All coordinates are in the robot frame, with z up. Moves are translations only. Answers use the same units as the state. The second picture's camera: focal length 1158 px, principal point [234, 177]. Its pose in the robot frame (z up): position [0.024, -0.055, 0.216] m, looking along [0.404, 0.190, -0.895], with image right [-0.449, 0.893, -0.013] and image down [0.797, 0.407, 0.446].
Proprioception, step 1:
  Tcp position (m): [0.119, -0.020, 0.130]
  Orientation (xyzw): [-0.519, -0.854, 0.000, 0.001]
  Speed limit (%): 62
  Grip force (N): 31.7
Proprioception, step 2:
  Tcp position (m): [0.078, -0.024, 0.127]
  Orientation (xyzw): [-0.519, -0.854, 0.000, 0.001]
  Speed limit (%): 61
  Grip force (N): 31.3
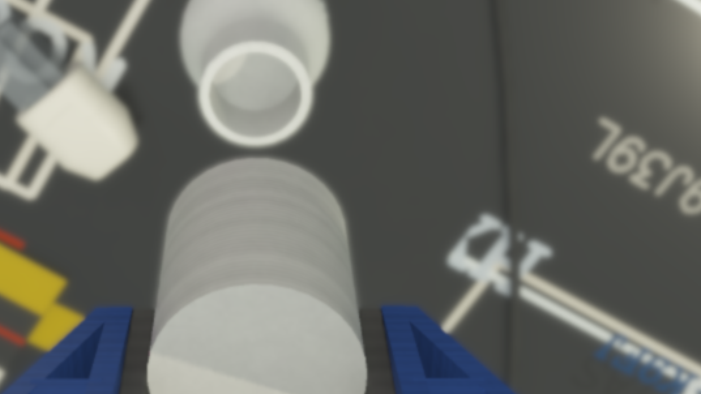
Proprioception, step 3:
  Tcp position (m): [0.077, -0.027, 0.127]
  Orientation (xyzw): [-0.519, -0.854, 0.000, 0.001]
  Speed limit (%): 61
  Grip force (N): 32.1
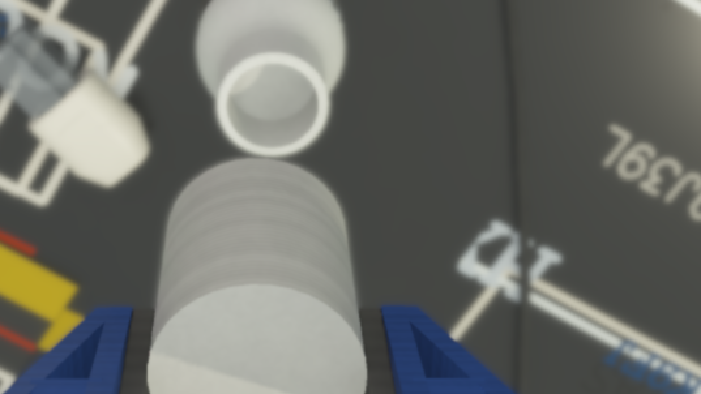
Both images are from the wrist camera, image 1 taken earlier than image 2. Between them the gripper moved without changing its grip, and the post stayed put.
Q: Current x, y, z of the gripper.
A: [0.077, -0.027, 0.127]
